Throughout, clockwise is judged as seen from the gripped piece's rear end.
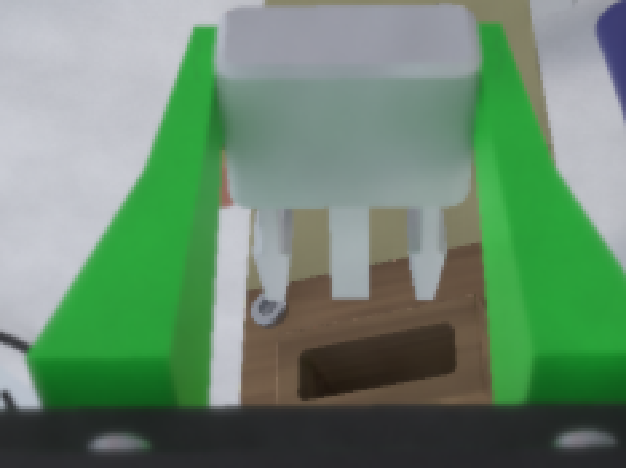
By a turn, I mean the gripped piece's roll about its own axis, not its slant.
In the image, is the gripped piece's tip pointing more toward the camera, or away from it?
away
